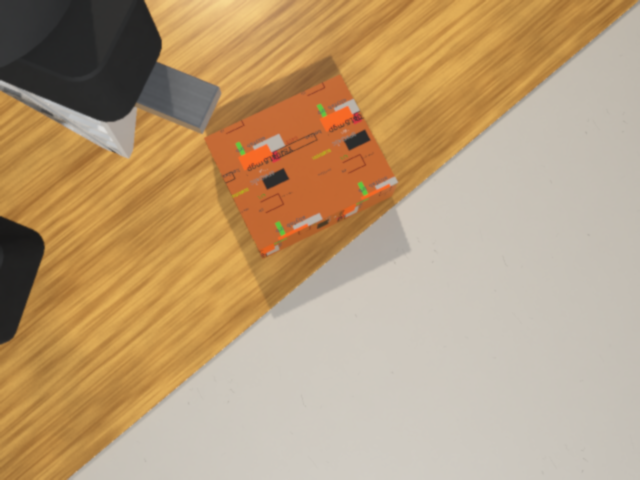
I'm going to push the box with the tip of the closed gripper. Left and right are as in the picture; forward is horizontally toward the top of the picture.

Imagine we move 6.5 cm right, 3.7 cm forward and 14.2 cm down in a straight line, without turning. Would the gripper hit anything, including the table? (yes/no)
yes
